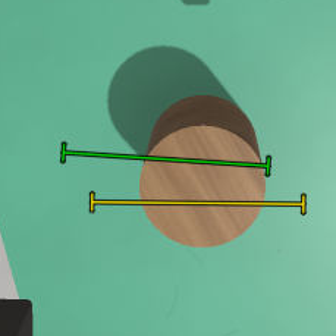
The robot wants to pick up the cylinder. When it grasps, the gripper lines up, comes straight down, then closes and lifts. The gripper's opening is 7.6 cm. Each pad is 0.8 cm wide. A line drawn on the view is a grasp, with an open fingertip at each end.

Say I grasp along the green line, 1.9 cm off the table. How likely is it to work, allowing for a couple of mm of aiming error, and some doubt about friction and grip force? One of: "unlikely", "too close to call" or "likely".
likely
